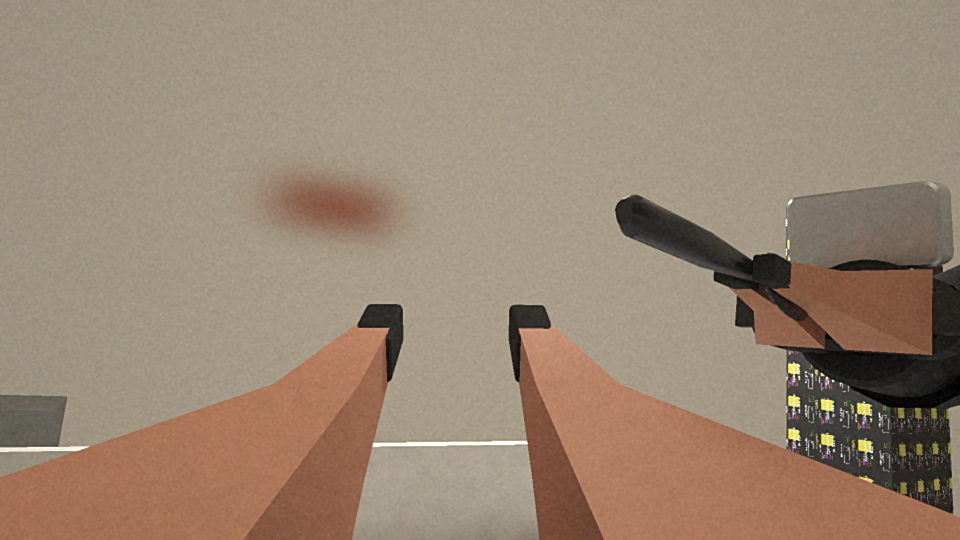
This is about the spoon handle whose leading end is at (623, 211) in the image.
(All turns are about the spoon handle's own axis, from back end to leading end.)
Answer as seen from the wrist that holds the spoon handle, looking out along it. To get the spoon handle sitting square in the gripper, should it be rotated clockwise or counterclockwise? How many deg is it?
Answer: counterclockwise, 16.9 deg
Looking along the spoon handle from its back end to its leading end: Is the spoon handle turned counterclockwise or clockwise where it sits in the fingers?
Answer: clockwise
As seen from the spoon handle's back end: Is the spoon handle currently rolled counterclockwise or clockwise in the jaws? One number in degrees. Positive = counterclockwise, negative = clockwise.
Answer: -16.9
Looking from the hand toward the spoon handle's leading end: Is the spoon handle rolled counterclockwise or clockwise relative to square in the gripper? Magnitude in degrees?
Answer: clockwise, 16.9 deg
